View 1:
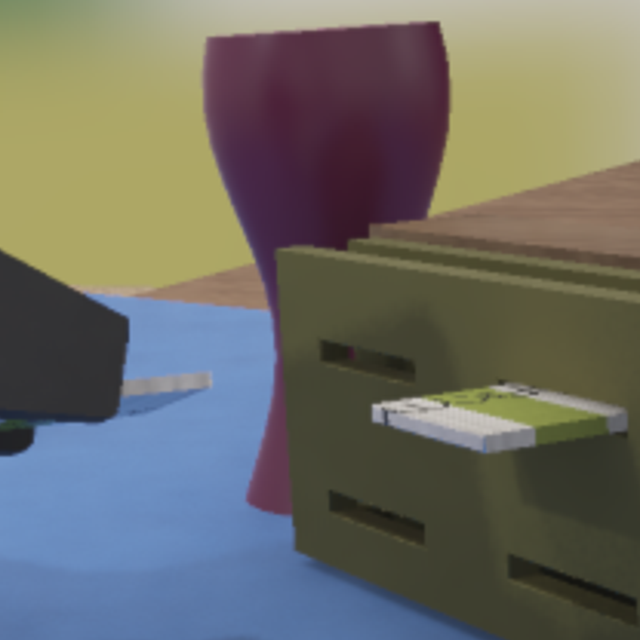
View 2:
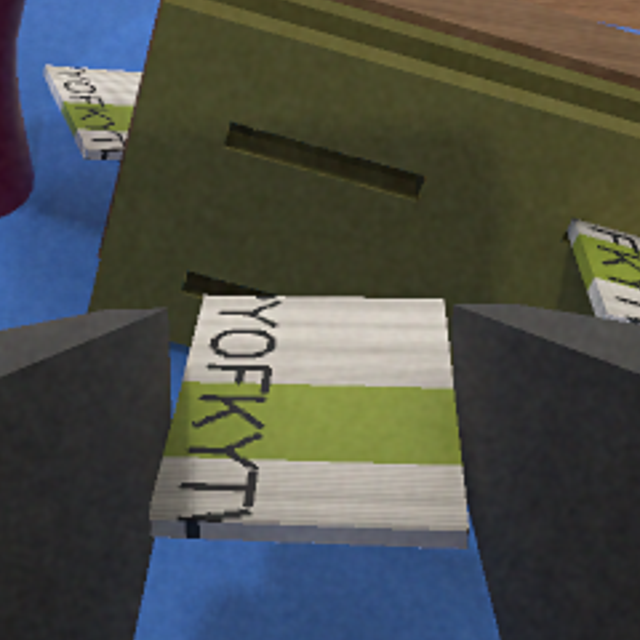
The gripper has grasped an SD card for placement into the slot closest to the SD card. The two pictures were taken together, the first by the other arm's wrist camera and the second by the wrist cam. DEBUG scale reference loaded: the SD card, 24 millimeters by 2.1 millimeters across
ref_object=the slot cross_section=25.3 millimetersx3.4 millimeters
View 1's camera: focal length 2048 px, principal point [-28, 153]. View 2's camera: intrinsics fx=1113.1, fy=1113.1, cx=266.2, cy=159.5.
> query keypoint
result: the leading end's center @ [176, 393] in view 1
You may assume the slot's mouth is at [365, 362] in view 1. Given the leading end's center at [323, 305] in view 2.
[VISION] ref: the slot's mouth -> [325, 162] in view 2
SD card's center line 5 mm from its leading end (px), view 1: [143, 397]
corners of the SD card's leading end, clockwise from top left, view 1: [142, 400], [210, 371], [213, 386], [145, 414]
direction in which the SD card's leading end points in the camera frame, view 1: [0.94, -0.06, 0.33]
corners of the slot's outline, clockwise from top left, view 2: [231, 123], [426, 177], [417, 200], [224, 146]
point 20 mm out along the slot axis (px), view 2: [321, 245]
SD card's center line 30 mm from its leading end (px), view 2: [307, 515]
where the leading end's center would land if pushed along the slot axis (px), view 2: [328, 167]
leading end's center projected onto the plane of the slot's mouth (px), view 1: [367, 366]
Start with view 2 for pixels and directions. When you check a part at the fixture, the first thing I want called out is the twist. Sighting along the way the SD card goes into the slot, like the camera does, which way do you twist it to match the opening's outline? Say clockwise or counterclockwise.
clockwise
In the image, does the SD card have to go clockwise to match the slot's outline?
Yes.
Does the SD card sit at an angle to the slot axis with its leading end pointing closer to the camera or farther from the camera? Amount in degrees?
farther, 2.0 degrees
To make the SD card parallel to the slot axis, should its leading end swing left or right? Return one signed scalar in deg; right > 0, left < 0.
-1.0
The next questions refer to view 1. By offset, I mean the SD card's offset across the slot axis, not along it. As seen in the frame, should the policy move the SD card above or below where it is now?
Above
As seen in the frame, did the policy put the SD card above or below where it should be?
Below
